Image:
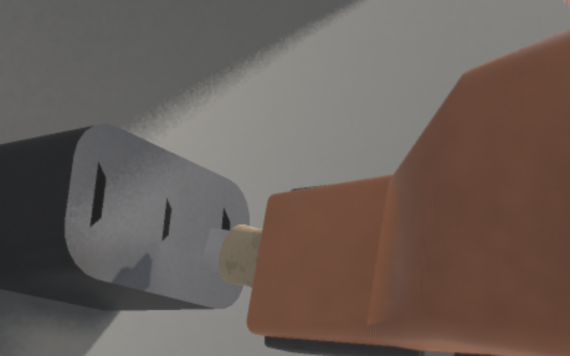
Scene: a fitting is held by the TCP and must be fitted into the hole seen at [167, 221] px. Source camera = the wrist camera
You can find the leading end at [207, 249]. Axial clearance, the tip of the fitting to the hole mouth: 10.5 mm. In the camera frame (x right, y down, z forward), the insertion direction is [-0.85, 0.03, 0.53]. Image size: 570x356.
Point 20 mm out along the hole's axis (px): [252, 212]
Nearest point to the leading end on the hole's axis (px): [210, 216]
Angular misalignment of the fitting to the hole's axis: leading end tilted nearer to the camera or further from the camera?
Further
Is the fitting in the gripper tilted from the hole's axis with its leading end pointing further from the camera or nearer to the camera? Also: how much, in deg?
Further, 13 deg
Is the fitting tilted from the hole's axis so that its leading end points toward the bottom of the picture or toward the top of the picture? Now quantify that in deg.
Up, 8 deg
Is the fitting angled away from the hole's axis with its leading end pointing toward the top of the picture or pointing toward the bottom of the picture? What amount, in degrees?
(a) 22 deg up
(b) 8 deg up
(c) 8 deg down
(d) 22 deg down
b
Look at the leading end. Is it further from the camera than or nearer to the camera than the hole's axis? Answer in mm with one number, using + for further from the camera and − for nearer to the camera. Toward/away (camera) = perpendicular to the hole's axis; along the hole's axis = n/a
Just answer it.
-1.6
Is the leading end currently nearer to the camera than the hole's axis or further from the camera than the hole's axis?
Nearer
